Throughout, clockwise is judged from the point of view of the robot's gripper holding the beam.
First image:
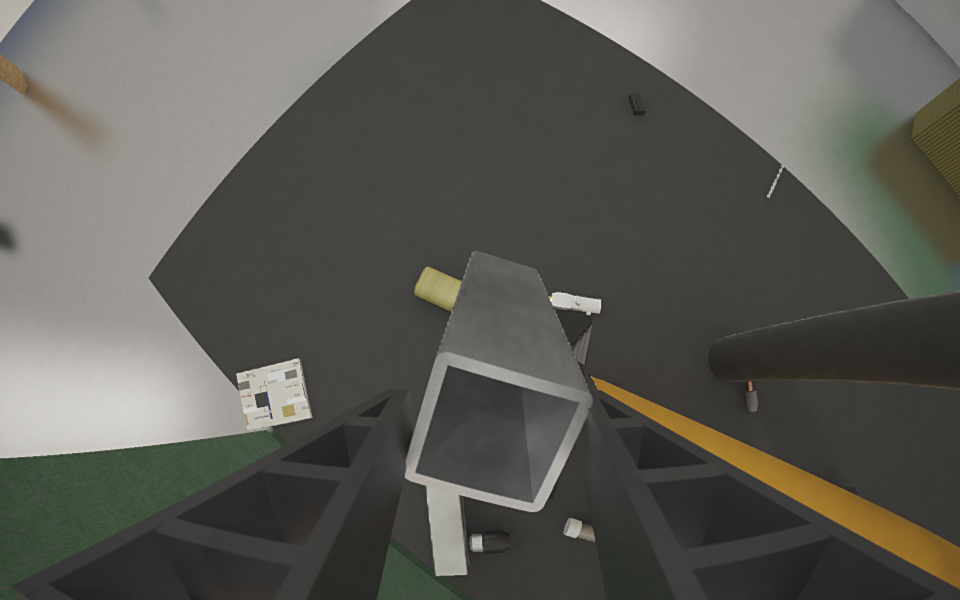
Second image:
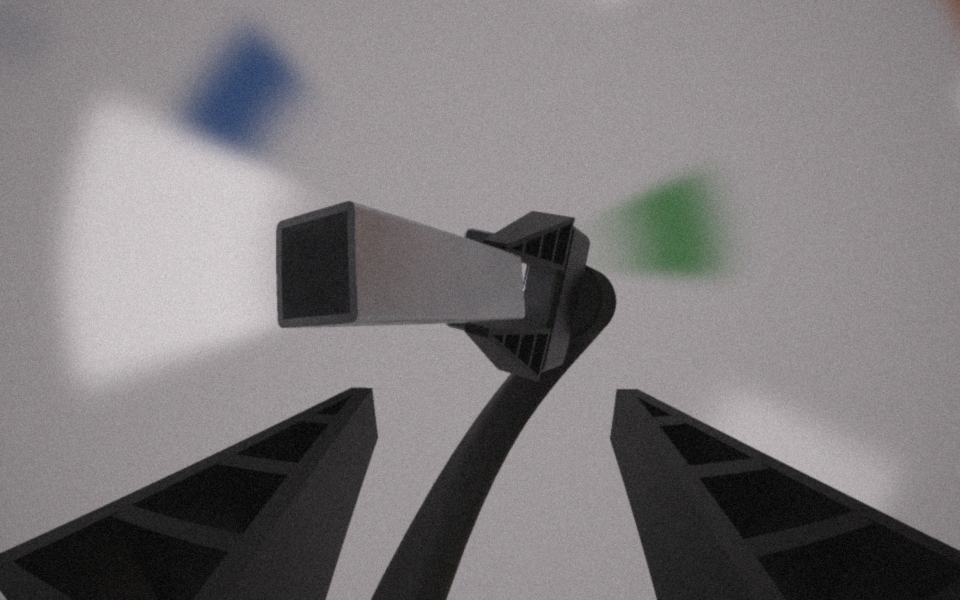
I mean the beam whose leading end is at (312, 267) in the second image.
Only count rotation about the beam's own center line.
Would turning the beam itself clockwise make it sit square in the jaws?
no
